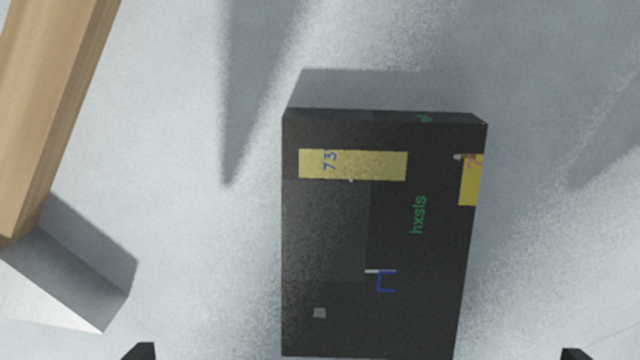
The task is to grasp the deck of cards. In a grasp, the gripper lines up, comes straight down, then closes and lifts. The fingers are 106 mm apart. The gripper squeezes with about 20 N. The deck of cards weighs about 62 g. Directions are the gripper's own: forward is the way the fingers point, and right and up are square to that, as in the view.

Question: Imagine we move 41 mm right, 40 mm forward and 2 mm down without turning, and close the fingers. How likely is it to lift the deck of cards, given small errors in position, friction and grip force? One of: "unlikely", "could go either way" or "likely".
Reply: unlikely

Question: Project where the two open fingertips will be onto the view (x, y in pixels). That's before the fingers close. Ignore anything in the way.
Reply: (315, 278) and (625, 282)

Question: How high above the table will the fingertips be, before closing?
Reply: 5 mm

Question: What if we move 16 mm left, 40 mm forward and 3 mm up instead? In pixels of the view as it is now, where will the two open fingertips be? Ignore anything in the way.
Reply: (147, 264) and (459, 268)

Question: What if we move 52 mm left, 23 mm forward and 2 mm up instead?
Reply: (11, 291) and (355, 296)
